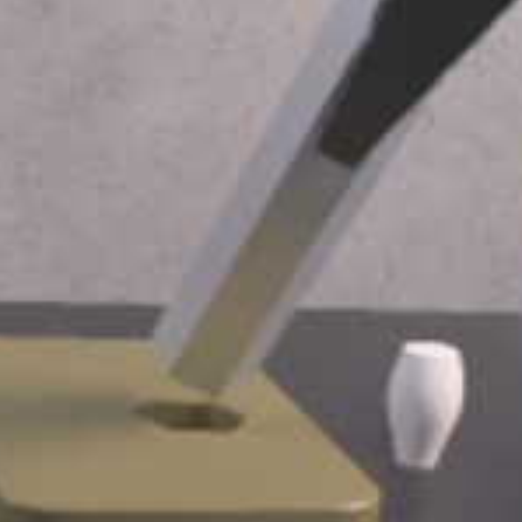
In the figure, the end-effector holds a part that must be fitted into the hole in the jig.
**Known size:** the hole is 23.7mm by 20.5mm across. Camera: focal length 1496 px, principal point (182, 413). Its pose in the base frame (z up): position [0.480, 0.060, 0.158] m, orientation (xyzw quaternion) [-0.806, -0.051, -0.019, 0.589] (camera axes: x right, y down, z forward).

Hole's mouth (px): (191, 414)
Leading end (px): (201, 357)
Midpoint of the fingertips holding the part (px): (346, 115)
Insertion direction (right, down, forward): [-0.09, 0.95, 0.30]
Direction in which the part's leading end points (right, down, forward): [-0.38, 0.63, 0.68]
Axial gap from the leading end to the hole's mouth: 12 mm
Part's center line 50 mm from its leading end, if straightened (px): (225, 109)
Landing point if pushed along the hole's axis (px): (195, 414)

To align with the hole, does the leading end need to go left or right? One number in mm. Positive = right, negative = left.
-1

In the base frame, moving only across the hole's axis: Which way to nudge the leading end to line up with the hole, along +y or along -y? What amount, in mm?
Hard to tell from this view: probably between 7 mm -y and 3 mm +y. A closer look or another angle would help.

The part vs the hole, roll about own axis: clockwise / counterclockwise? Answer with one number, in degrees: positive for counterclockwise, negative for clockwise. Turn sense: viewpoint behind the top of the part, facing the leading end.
-20

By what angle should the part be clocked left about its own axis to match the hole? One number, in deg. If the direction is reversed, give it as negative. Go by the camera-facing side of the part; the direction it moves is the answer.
-20

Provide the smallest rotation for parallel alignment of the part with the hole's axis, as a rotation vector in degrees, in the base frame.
[-26, -20, 0]

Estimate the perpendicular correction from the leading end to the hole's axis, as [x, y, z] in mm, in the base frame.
[-0.9, 0.0, 0.0]

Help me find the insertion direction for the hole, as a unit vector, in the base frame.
[0.00, 0.00, -1.00]

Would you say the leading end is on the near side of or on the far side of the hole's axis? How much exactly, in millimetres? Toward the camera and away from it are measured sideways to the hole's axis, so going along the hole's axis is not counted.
Unclear from this view: probably between 8 mm to the near side and 2 mm to the far side. I'd look again from closer, or from another side.

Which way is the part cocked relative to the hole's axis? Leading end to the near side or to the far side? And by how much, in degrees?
Far side, 28°

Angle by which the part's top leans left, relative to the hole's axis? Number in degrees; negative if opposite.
-19

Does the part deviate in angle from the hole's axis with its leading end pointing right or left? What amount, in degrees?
Left, 19°
